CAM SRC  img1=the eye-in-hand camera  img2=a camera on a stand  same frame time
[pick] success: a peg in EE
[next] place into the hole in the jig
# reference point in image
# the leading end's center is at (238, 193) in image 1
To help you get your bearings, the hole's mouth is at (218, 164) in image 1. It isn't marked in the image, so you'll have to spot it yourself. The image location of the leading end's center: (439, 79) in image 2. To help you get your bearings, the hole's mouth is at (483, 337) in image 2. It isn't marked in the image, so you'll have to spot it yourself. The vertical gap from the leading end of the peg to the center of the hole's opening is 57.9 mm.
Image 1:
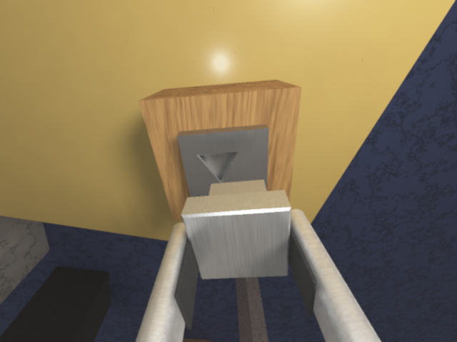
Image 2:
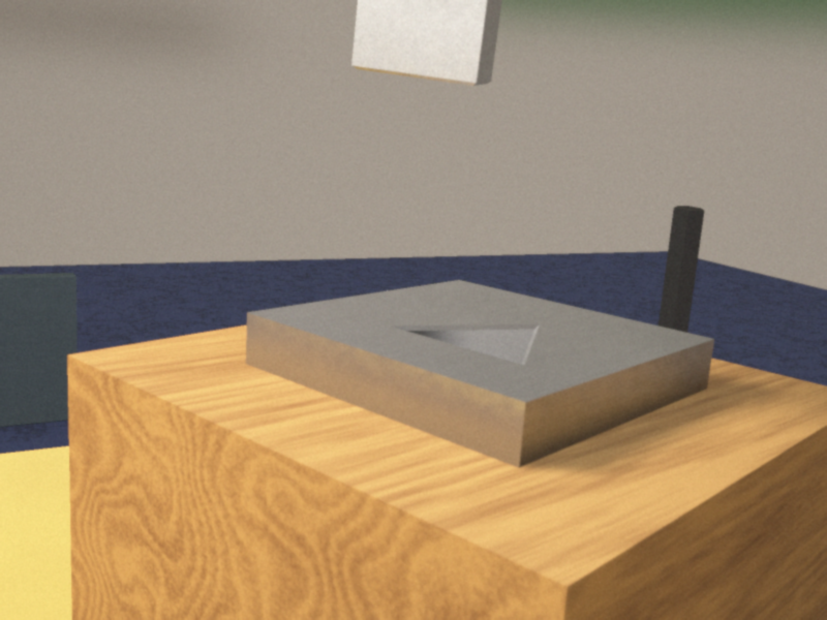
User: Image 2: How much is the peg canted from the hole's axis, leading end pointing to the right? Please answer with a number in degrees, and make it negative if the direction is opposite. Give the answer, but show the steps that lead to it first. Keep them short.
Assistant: Leading end at (439, 79)
10 mm back along its center line: (444, 33)
If it were straight, that would be at (442, 33)
The difference has a component of 2.3 px to the right
At about 4.47 px/mm, that's 2.3 / 4.47 = 0.5 mm
Its back end leans asin(0.5 / 10) = 3° that way, so its leading end points to the left
Answer: -3
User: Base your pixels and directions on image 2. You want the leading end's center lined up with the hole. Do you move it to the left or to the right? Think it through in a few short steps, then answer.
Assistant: Leading end at (439, 79), hole at (483, 337)
Gap along the axis ≈ 57.9 mm
Pushed straight in, it lands at (421, 326)
Its miss has a component of 63.2 px to the left
Scale that way ≈ 4.22 px/mm
Offset = 63.2 / 4.22 = 15.0 mm
Answer: right
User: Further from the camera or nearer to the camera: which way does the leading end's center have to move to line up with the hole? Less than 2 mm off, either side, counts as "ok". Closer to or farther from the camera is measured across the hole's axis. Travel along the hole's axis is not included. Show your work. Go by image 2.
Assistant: Image 2: leading end at (439, 79), hole at (483, 337)
Image 1: leading end at (238, 193), hole at (218, 164)
Let g be the gap along the axis, d the offset away from image 2's camera, and s the offset to the right in image 2
s ≈ -15.0 mm
In image 2 it looks 57.2 mm out along the axis: 0.97 g + 0.25 d + 0.01 s = 57.2
In image 1 it looks 14.1 mm across the axis (right is positive): 0.71 d - 0.7 s = 14.1
Solving: g = 57.8 mm, d = 5.1 mm
Answer: nearer
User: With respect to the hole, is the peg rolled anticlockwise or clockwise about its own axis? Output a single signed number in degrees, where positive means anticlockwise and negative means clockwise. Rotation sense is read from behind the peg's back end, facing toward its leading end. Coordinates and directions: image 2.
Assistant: 3
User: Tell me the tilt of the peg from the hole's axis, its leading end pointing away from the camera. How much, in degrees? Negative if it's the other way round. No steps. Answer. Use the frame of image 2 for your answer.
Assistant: 3
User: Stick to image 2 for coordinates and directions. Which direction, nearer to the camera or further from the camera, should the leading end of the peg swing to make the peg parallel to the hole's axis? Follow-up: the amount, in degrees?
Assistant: 3° nearer
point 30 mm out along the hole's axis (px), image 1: (218, 180)
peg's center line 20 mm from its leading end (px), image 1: (239, 212)
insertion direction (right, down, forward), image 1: [-0.04, -0.49, 0.87]
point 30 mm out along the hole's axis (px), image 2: (495, 209)
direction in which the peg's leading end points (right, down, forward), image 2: [-0.12, 0.96, 0.27]
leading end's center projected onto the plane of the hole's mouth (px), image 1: (233, 157)
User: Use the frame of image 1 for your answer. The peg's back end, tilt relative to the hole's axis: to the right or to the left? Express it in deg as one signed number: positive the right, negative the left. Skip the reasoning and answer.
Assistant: -4
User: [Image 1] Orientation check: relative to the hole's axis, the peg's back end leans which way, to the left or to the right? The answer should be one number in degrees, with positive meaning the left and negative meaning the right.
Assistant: 4
